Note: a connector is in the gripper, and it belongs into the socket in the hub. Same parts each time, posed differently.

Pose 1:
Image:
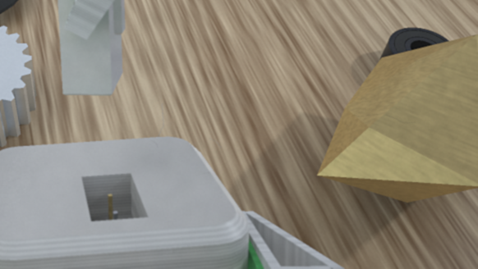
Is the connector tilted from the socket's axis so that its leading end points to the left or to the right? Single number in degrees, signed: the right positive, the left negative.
+0.6

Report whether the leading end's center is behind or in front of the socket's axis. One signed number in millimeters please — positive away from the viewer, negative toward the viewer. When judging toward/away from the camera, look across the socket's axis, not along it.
+9.8

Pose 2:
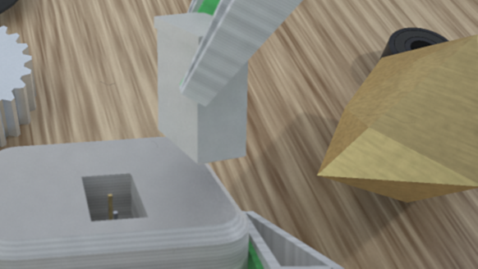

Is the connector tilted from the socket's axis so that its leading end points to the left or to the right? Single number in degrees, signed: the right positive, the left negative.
0.0

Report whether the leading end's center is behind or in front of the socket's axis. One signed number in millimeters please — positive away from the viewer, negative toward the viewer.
+3.1

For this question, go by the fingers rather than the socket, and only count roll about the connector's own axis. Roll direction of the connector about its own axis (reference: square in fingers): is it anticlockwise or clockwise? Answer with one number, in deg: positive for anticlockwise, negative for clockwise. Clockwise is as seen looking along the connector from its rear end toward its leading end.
+22.1

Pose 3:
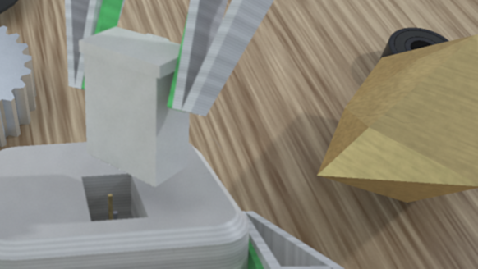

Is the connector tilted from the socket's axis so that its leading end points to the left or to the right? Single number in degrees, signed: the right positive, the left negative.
-0.7

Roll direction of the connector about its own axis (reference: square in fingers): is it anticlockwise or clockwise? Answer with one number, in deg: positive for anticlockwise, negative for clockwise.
-0.3

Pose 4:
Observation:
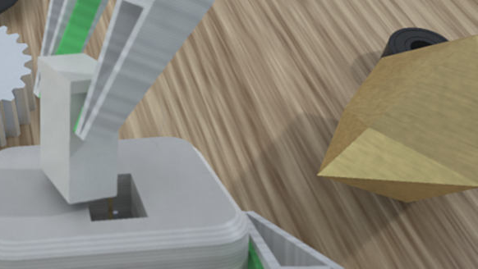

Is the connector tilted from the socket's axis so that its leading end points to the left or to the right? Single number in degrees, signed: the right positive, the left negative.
-3.0

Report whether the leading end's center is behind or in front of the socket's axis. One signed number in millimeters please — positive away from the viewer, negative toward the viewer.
+1.9

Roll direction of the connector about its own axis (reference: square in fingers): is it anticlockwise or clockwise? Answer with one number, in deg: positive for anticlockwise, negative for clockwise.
0.0

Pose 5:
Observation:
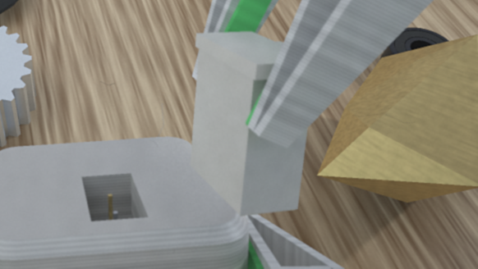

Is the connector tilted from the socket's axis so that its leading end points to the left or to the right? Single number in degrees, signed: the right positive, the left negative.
-3.8

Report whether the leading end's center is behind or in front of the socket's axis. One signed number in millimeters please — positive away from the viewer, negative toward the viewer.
-12.1

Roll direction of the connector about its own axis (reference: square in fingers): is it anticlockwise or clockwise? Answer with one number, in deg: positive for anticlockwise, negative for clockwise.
+7.5

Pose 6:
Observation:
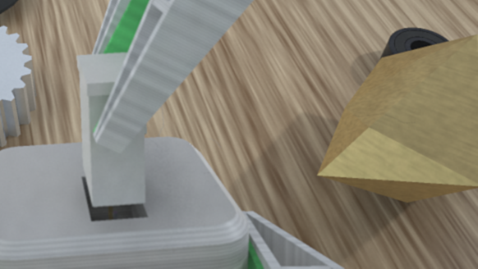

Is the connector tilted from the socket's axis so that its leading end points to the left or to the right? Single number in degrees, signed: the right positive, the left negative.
0.0

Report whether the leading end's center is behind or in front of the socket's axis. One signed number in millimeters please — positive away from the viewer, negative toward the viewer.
0.0

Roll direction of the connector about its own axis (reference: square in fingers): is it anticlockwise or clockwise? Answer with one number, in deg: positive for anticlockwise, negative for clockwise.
0.0

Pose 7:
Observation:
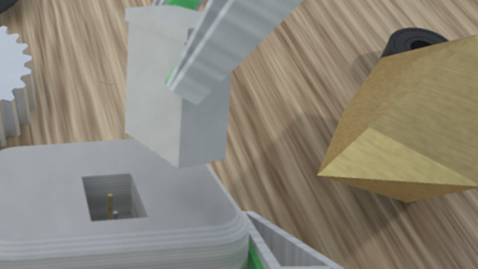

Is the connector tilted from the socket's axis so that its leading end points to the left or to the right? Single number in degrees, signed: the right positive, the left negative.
-3.1

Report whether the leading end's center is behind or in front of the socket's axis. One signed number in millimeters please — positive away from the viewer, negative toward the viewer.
-5.2

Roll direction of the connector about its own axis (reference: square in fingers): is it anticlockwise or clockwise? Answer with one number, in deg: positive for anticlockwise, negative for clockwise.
+20.9
